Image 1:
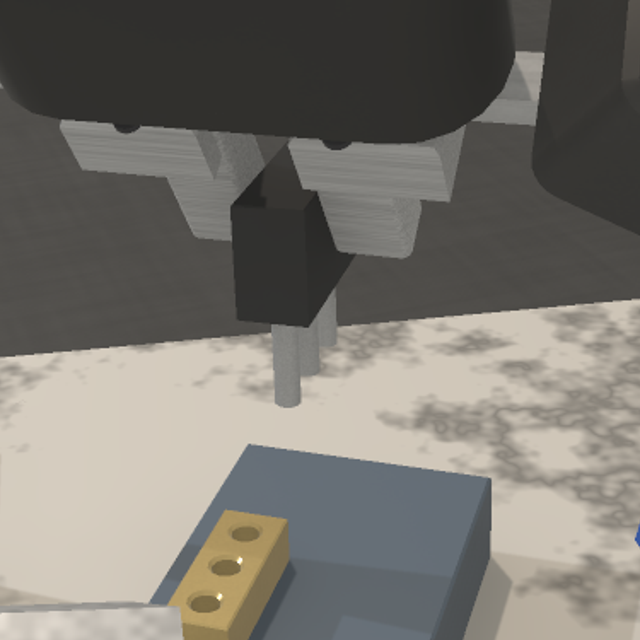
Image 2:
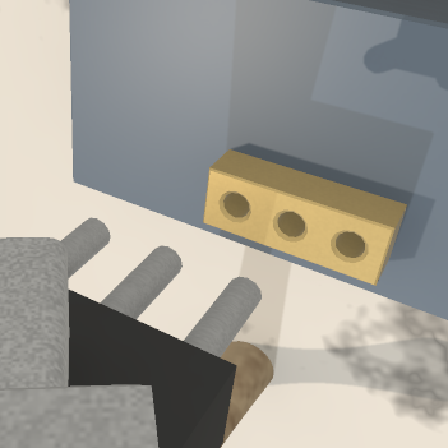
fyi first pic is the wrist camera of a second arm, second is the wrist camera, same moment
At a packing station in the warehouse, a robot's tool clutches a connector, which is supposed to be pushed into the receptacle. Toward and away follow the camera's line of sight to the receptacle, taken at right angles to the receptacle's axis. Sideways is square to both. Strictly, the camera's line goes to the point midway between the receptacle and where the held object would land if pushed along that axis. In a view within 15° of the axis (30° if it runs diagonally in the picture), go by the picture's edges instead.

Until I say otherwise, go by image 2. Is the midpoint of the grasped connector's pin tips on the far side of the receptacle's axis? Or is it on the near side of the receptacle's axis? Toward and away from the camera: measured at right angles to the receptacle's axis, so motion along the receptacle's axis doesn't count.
near side

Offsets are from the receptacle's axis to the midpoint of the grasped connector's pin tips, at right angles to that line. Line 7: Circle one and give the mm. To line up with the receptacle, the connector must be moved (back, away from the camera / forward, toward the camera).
Back, away from the camera, 12 mm

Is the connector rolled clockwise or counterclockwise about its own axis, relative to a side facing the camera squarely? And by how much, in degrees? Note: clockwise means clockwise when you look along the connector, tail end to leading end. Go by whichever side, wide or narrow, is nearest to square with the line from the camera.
29.9 degrees counterclockwise

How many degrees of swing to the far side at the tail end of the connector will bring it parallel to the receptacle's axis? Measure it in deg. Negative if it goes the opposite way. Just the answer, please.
-0.6

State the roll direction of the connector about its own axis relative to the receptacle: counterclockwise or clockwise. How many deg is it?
0.0 degrees

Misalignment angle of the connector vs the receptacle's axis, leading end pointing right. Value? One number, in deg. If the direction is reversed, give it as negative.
0.1

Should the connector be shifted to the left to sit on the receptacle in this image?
No
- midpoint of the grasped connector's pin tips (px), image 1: (307, 370)
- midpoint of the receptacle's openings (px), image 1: (226, 565)
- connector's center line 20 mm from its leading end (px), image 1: (303, 272)
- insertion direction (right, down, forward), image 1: [0.06, 0.93, 0.36]
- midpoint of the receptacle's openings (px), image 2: (289, 226)
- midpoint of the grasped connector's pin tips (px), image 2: (167, 260)
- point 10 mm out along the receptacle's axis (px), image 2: (270, 251)
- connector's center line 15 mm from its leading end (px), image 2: (107, 322)
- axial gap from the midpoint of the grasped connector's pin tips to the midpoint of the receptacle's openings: 42 mm
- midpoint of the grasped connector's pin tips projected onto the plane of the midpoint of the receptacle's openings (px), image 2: (278, 145)
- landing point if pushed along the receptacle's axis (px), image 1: (314, 562)

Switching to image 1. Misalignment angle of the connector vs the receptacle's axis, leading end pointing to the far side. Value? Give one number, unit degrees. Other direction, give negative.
-0.5
